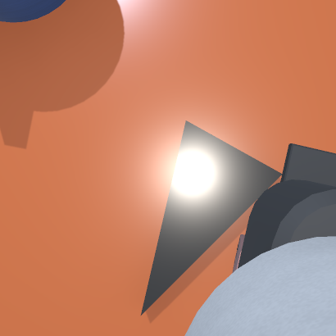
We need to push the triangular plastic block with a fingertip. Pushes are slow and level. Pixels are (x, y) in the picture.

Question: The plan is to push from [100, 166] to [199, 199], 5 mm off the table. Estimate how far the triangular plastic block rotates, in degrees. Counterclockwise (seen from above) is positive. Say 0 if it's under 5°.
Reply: 0
